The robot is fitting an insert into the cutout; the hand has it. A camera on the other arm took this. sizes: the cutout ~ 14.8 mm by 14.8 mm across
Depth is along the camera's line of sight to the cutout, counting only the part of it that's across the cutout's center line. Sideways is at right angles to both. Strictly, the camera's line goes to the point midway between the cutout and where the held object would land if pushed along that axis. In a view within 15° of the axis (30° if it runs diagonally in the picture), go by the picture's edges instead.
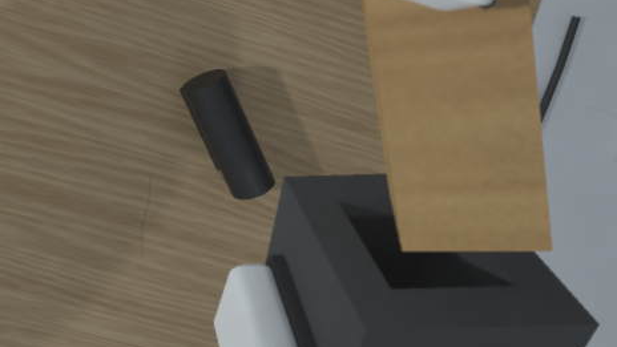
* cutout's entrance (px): (420, 240)
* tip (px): (461, 218)
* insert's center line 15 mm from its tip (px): (447, 102)
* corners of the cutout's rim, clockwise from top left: (337, 201), (446, 198), (517, 285), (391, 289)
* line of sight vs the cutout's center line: 50°
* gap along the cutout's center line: 5.7 mm
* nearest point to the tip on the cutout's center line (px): (433, 206)
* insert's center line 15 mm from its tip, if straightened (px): (503, 117)
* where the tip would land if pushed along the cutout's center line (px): (447, 252)
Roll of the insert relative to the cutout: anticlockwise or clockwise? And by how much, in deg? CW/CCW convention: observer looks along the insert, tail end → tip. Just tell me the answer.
21° clockwise
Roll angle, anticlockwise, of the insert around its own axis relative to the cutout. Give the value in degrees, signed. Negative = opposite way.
-21
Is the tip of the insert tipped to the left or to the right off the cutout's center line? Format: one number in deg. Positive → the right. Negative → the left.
21
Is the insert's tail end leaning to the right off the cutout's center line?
no
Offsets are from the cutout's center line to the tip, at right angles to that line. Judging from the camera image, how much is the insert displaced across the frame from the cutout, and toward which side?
3.1 mm toward the right
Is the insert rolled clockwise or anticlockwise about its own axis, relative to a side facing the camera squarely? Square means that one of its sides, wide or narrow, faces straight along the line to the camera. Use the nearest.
anticlockwise
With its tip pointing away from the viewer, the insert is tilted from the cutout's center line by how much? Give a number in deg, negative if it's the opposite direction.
-5
